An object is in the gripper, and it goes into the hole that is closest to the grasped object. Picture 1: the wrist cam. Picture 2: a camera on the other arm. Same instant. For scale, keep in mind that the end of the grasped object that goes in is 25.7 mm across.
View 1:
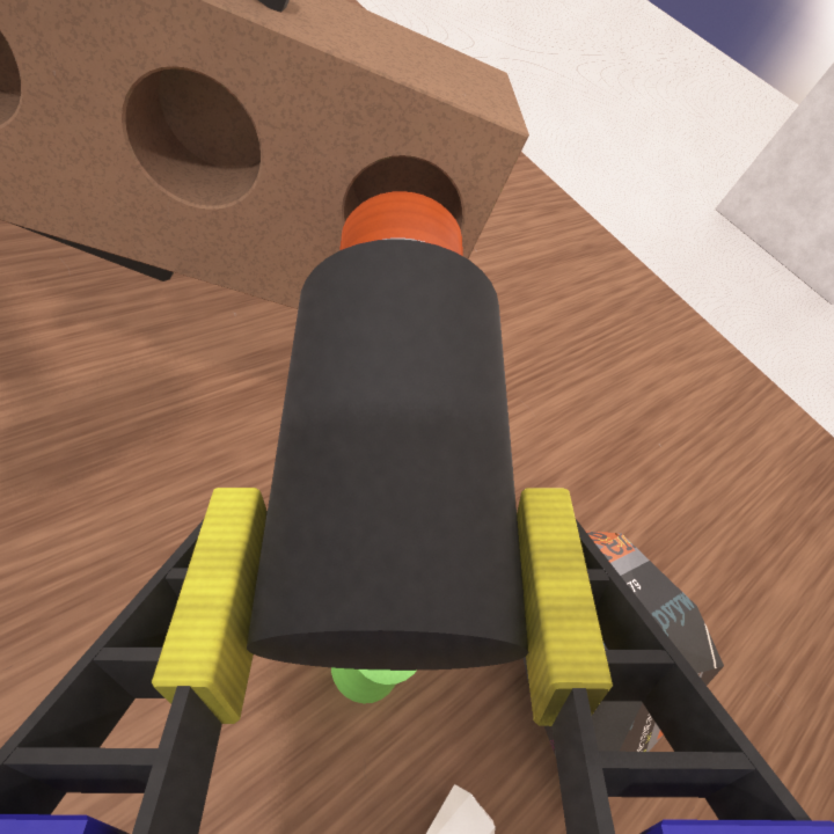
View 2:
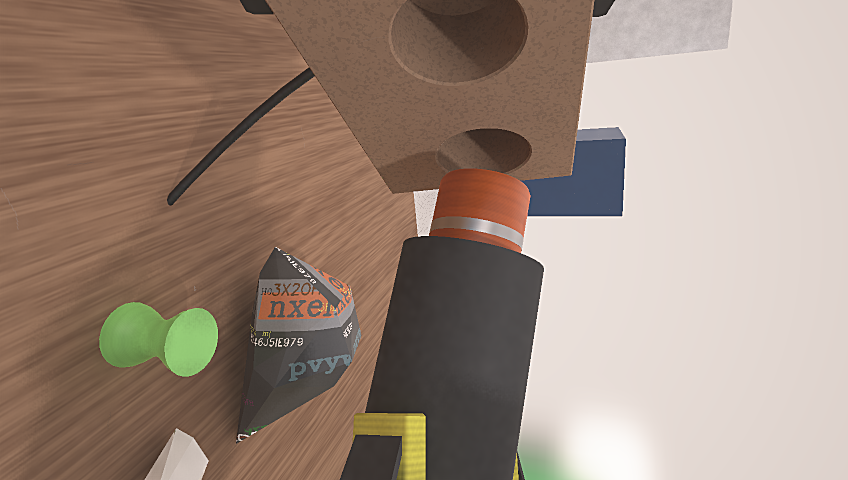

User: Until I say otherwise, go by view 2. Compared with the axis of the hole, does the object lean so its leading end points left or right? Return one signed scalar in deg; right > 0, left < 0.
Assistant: 12
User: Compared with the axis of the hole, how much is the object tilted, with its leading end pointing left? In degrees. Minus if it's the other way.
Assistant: -12
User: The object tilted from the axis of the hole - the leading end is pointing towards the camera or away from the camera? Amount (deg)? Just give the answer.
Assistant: Towards, 6 deg
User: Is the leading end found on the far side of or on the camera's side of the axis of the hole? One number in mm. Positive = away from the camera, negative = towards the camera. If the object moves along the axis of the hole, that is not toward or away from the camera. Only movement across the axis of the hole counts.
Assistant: 0
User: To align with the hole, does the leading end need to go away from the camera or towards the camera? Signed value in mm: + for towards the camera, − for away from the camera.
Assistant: 0
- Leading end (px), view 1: (402, 239)
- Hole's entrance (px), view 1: (403, 218)
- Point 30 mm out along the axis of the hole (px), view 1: (399, 293)
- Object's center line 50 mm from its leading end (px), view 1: (395, 447)
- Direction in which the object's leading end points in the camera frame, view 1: [0.01, -0.86, 0.50]
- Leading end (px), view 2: (485, 186)
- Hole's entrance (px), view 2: (482, 156)
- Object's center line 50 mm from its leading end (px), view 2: (451, 364)
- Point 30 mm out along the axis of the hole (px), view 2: (487, 252)
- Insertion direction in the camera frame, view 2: [0.01, -0.93, 0.37]
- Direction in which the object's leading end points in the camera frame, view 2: [0.21, -0.95, 0.23]
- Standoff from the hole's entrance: 10 mm
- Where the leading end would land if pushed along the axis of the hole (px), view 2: (483, 155)
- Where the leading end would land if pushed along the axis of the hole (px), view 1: (403, 217)
